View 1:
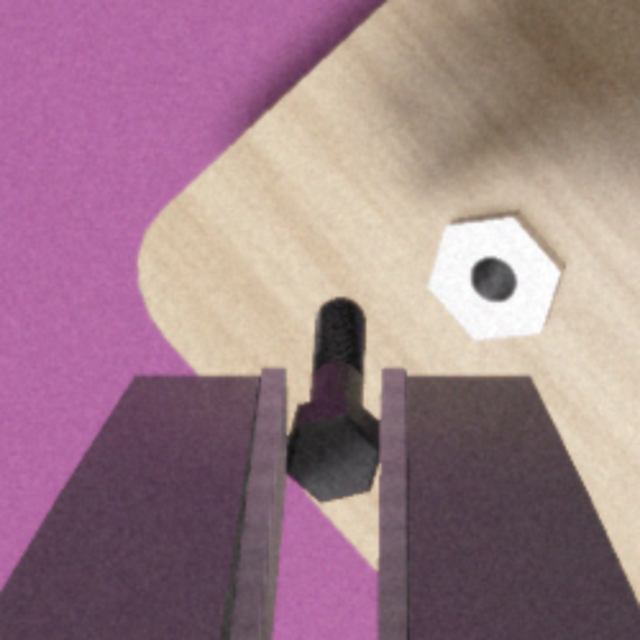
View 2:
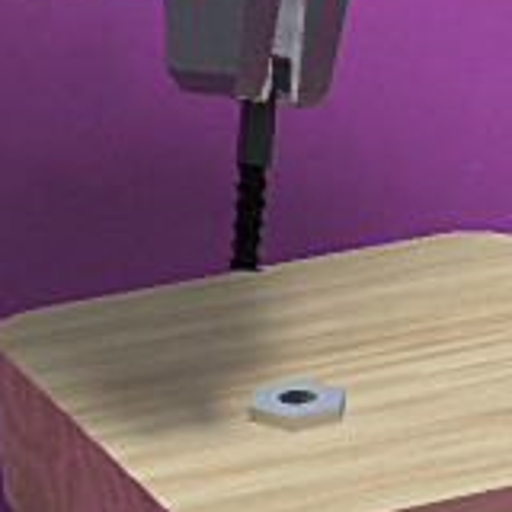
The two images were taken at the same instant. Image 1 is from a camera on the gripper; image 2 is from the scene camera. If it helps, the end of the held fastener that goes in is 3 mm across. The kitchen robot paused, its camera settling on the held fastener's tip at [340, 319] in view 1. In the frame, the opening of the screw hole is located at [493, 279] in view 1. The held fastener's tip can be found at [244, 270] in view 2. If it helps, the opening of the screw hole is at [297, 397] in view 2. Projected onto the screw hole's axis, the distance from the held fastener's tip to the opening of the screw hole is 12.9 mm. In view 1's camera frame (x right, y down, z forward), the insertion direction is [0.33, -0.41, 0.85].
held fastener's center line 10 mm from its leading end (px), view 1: [336, 396]
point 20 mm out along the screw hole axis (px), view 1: [381, 414]
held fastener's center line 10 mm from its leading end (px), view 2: [255, 147]
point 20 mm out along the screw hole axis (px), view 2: [285, 169]
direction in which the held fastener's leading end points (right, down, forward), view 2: [-0.10, 0.99, 0.12]
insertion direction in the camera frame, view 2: [0.01, 0.90, 0.44]
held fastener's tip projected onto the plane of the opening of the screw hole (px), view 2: [252, 417]
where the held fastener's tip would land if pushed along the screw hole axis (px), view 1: [416, 239]
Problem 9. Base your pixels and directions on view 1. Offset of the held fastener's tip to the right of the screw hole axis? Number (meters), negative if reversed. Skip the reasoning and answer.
-0.005
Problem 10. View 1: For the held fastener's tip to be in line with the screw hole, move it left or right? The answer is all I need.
right
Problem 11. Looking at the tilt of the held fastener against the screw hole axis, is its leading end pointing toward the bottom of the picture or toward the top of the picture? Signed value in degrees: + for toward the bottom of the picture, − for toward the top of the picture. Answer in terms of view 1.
-1
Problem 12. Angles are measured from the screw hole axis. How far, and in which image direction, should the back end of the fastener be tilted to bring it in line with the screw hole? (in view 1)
20° to the left
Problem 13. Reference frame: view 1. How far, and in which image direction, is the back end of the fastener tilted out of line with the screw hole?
20° to the right
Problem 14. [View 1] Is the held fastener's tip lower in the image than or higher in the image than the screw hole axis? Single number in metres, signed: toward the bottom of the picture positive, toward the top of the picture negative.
-0.002
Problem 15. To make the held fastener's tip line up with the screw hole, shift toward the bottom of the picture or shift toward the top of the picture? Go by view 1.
down
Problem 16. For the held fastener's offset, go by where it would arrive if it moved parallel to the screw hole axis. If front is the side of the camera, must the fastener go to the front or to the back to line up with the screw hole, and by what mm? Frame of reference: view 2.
To the back, 4 mm.
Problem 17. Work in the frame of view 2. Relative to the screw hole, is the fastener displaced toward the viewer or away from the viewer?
Toward the viewer
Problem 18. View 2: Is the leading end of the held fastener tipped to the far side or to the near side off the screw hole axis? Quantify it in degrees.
19 degrees to the near side
